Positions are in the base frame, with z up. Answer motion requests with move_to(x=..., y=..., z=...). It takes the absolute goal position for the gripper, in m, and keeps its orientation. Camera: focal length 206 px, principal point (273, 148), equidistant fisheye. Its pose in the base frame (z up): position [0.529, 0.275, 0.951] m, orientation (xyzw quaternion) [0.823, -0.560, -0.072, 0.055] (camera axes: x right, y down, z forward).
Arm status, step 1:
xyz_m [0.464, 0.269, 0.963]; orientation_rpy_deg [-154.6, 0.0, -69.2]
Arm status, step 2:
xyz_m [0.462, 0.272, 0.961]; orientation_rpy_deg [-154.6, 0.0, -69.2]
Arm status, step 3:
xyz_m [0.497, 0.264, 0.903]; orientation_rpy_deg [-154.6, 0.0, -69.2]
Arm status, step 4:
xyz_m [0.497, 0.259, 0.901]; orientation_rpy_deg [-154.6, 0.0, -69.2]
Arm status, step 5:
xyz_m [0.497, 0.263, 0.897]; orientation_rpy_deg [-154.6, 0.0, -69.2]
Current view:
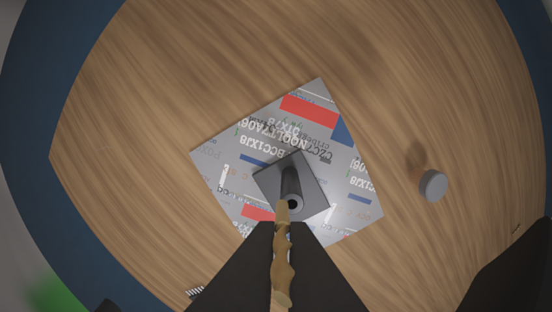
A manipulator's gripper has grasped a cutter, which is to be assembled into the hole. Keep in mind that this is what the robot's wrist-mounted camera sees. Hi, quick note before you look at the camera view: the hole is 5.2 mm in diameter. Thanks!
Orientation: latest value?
[-154.6, 0.0, -69.2]
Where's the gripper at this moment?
[0.497, 0.263, 0.897]
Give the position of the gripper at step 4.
[0.497, 0.259, 0.901]
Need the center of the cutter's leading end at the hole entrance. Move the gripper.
move_to(x=0.497, y=0.258, z=0.893)
